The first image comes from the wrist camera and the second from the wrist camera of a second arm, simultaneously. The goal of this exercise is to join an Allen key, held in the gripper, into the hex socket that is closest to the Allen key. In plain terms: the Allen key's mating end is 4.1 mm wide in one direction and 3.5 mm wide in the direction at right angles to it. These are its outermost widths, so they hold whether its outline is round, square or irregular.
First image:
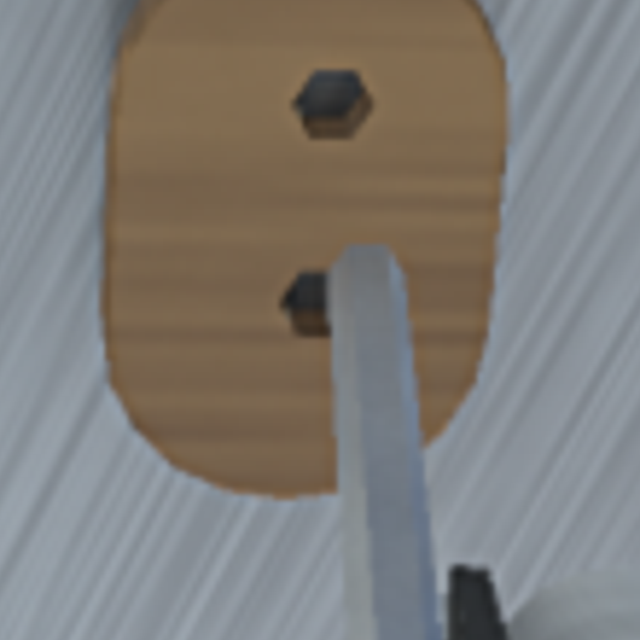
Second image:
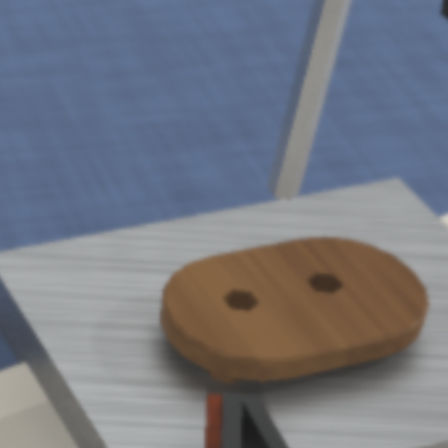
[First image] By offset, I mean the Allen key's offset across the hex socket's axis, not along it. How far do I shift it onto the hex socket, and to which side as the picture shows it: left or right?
1.1 mm to the right
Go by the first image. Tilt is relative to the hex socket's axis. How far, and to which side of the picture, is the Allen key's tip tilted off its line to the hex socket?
5.1° to the right
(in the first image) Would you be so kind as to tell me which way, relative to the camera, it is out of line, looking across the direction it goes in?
Away from the camera
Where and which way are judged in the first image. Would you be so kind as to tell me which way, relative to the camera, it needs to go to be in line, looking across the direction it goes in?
Toward the camera
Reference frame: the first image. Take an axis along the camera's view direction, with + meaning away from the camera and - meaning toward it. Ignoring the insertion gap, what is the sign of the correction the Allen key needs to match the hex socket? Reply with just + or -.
-
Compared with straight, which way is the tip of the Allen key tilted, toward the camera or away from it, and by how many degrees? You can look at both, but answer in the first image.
Away from the camera, 2.1°
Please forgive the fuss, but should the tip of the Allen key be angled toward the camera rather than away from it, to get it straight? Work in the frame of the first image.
Yes
